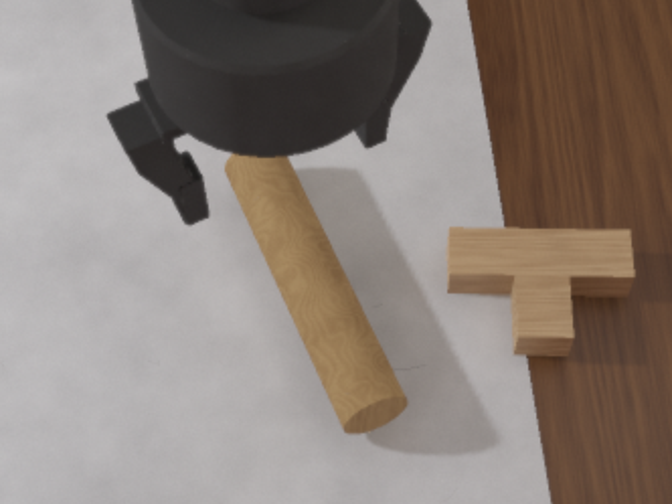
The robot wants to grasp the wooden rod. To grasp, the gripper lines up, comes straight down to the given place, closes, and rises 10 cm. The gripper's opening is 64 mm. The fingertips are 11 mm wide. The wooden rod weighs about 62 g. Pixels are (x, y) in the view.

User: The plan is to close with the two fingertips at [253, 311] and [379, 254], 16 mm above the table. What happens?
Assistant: It's held firmly, and lifts cleanly.
